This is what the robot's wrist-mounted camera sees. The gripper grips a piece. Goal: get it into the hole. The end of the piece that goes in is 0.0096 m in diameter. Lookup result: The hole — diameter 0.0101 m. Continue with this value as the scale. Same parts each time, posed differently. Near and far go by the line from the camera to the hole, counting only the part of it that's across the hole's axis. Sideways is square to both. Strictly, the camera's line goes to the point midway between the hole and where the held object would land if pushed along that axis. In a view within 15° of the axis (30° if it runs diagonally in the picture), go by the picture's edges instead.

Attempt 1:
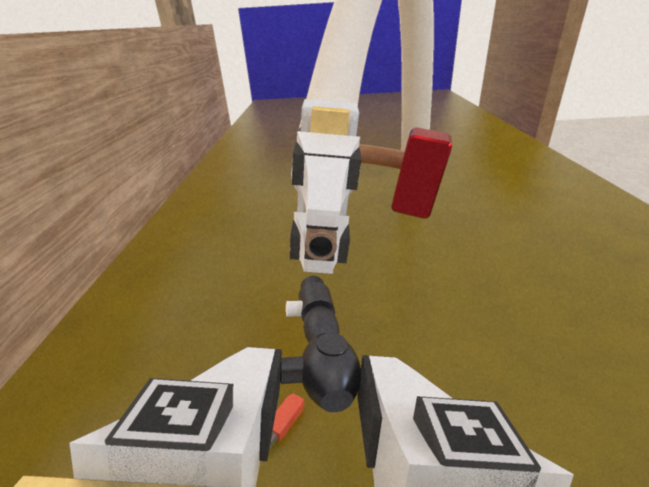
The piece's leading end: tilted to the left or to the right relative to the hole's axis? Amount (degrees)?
10° left
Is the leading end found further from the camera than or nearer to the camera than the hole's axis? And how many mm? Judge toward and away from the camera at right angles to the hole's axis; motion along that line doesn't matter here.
4.0 mm further
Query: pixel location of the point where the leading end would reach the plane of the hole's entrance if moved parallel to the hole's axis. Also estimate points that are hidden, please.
(314, 254)

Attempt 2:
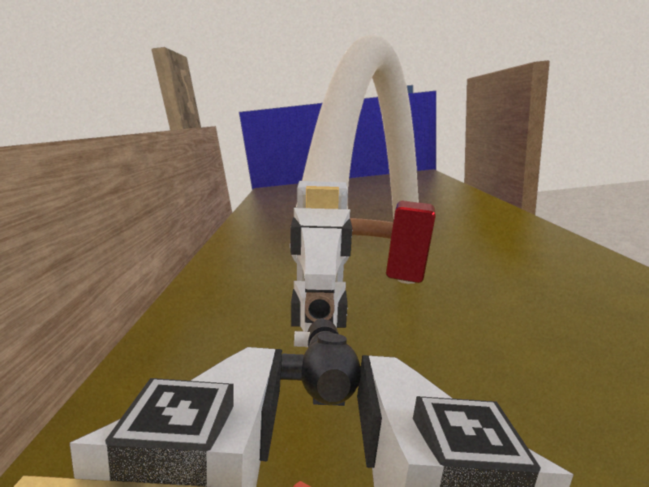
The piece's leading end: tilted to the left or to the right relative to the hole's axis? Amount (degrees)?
3° left
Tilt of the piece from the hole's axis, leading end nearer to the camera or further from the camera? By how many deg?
14° further
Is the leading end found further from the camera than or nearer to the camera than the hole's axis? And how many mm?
2.8 mm nearer
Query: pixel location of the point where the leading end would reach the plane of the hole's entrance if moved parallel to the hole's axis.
(321, 304)

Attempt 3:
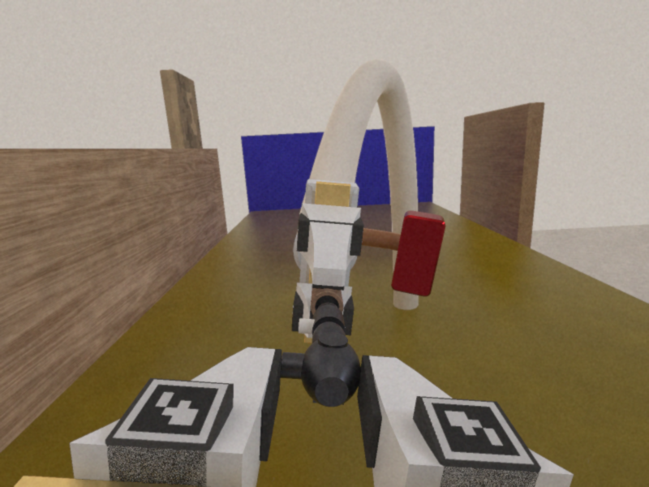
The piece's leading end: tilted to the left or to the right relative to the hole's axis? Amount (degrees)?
0°
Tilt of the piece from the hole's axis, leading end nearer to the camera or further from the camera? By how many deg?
0°
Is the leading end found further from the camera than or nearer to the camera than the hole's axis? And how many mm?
1.4 mm nearer
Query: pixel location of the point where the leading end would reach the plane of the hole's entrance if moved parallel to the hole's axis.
(327, 303)

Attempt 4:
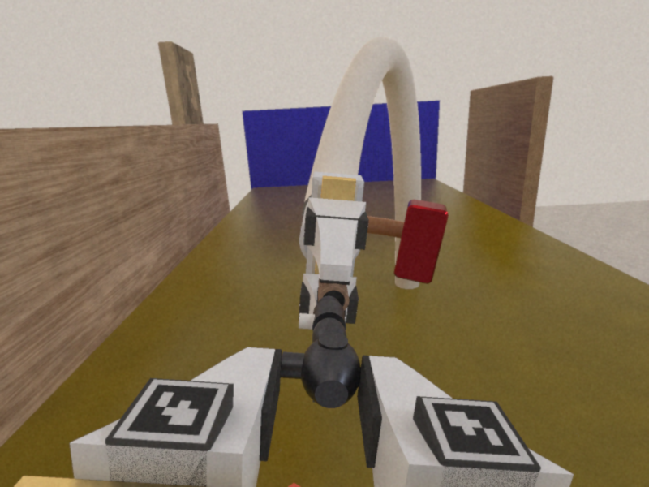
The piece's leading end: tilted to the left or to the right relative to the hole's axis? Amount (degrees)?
0°
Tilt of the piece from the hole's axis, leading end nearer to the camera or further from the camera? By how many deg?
0°
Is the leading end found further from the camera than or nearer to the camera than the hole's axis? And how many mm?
6.3 mm nearer
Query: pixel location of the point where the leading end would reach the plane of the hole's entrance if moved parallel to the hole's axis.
(327, 288)

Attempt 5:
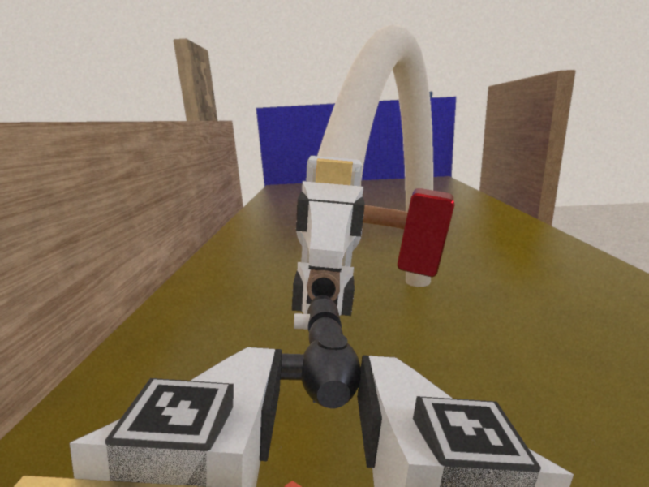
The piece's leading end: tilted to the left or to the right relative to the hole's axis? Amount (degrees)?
6° left
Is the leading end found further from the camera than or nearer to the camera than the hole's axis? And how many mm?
3.0 mm further
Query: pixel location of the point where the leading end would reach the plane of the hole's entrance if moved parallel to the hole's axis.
(322, 295)

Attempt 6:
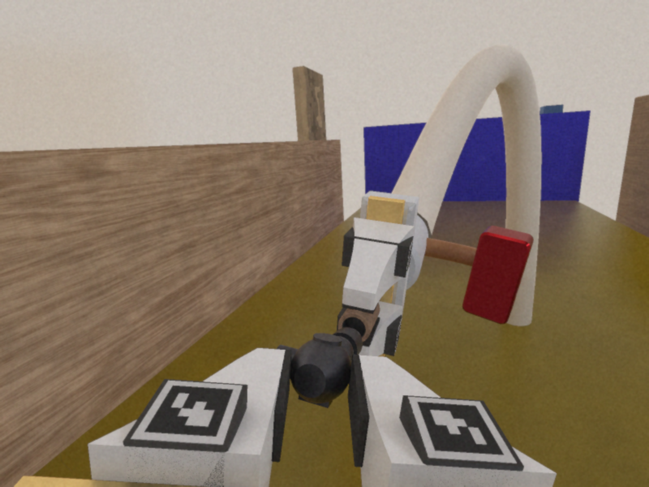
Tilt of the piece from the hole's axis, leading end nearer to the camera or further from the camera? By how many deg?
15° further
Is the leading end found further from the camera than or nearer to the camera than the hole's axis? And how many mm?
0.9 mm nearer
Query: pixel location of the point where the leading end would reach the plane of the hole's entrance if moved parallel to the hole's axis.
(356, 328)

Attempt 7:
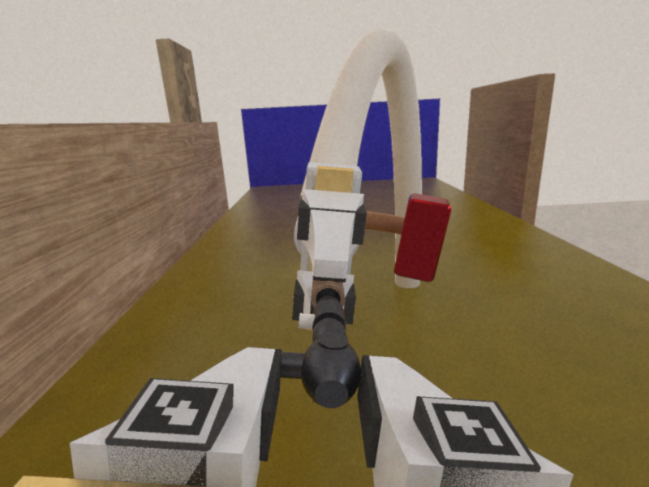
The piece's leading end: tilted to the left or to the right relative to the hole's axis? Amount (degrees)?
0°
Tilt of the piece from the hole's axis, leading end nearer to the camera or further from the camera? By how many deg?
0°
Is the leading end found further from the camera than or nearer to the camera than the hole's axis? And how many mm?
0.0 mm
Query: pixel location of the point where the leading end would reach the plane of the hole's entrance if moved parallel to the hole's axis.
(328, 299)

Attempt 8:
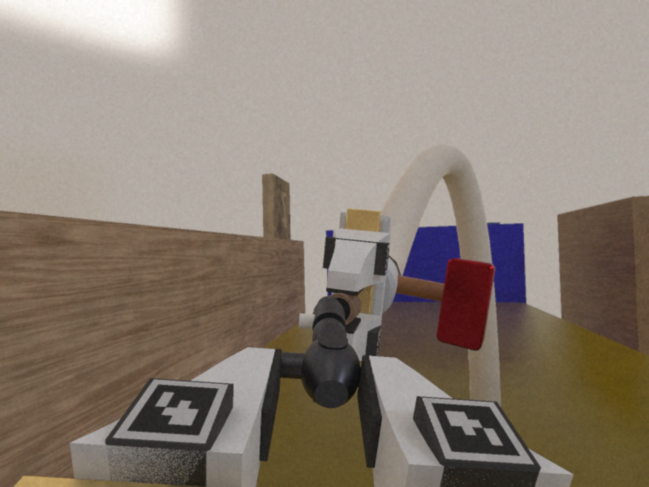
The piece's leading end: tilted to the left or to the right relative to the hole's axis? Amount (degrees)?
12° left
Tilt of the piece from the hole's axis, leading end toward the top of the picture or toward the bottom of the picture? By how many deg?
20° up
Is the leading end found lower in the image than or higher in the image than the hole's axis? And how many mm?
2.7 mm higher
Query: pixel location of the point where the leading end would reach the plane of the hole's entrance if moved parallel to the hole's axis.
(333, 303)
